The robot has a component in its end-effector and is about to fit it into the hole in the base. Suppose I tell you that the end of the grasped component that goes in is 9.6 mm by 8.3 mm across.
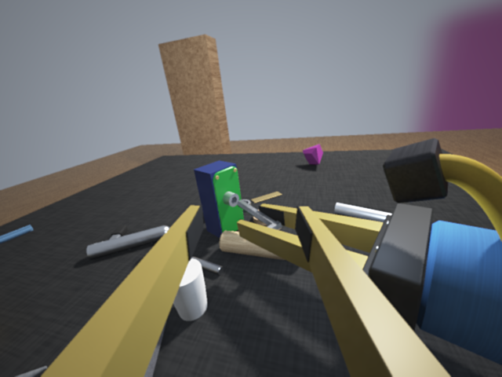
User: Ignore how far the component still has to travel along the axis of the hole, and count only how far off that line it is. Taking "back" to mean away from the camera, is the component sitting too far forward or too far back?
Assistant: too far back
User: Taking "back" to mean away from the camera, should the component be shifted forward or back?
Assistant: forward
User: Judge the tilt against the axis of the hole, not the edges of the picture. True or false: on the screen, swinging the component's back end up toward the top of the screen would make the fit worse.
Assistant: False
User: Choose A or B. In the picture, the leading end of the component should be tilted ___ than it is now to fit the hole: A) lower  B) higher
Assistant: A
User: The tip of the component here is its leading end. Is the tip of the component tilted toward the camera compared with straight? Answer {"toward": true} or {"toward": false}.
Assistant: {"toward": false}
